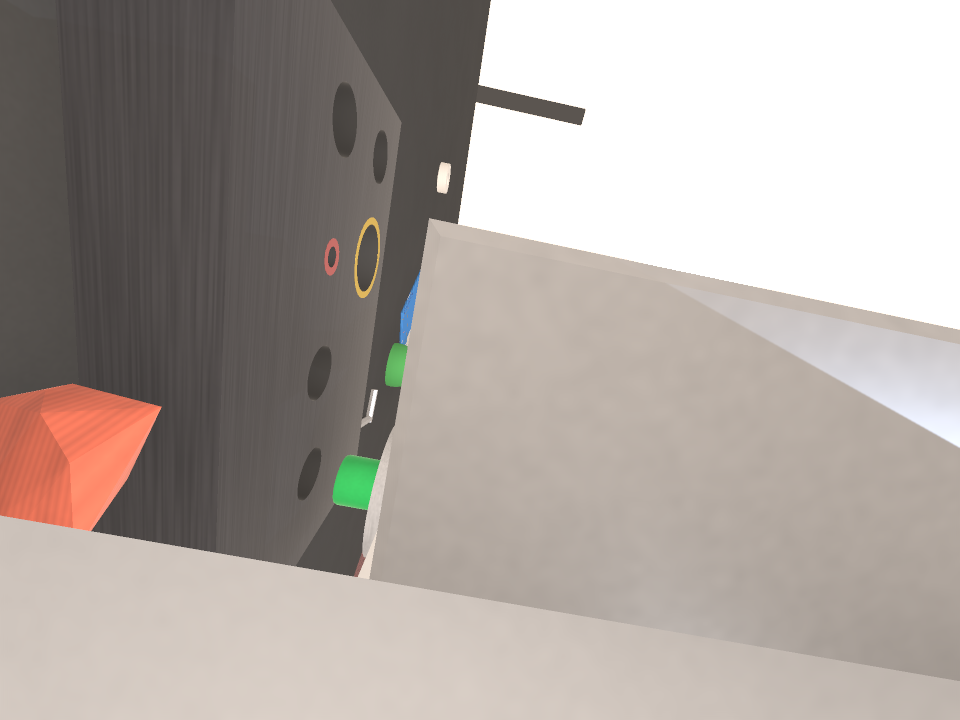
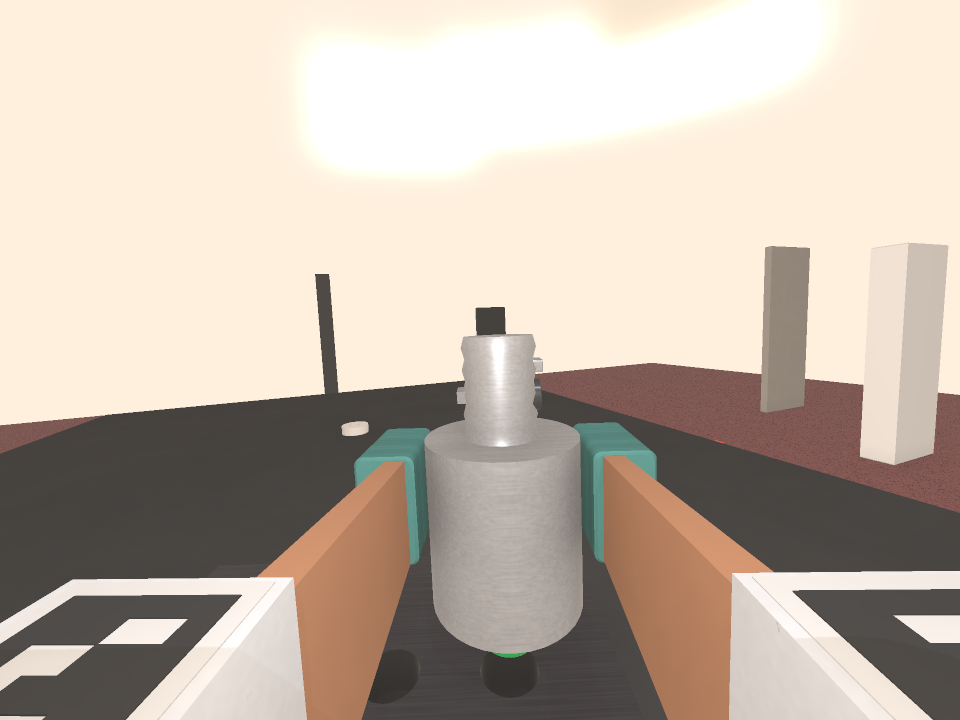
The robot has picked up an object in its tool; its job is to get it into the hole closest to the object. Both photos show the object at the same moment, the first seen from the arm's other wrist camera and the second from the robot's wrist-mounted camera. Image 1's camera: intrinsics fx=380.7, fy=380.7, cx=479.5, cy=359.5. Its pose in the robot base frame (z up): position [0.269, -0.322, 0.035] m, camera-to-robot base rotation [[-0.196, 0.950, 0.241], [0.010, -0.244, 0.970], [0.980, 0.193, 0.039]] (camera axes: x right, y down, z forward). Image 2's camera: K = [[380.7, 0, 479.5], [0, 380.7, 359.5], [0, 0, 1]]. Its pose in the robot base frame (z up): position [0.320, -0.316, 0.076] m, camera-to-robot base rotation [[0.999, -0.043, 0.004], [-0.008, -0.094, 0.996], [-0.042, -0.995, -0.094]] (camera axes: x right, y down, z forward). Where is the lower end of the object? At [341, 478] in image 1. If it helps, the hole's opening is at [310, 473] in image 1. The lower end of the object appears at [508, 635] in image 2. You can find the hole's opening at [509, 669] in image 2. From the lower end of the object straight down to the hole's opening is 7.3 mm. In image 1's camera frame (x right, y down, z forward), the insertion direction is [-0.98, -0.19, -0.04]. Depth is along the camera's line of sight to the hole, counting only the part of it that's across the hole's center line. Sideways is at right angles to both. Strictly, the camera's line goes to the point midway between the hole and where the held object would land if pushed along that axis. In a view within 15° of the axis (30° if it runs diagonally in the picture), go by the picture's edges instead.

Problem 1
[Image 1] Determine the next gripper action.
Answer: It's lined up and straight, so push it straight in.
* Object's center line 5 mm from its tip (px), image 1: [362, 482]
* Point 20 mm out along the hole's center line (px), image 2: [506, 578]
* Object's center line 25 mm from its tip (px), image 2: [504, 520]
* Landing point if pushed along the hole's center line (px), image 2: [510, 667]
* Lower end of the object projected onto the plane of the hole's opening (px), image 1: [310, 473]
